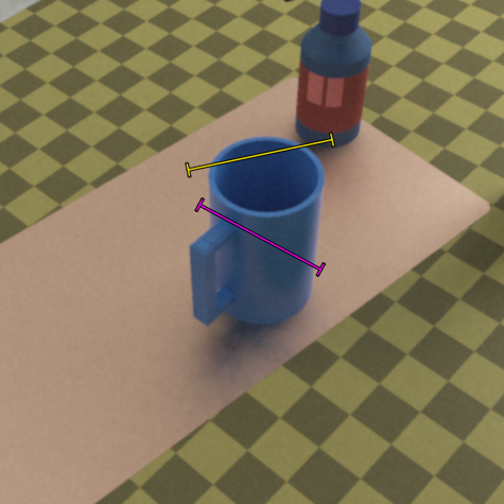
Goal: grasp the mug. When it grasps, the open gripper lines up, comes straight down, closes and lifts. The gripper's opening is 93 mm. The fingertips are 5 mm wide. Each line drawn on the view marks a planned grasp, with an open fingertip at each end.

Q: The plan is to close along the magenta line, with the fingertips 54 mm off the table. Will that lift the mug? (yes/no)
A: yes
